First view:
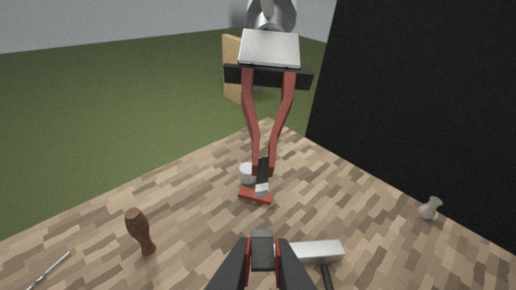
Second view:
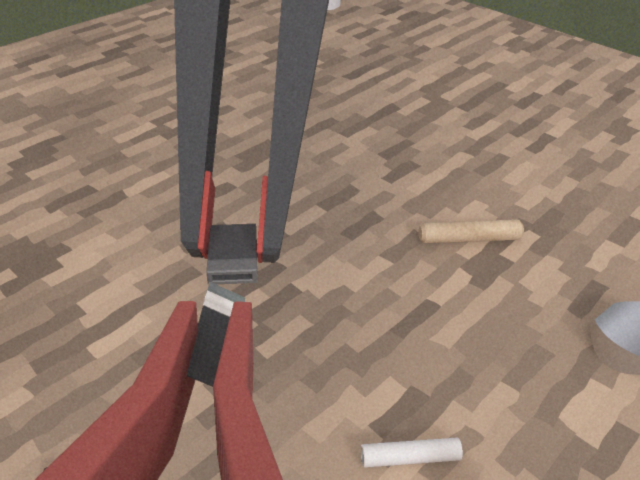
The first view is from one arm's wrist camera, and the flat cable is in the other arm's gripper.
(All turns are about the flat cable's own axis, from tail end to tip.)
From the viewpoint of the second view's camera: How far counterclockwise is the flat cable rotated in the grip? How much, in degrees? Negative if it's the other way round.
-29
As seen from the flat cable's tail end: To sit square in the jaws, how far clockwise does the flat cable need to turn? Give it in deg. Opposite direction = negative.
-29
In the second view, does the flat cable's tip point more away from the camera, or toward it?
Away
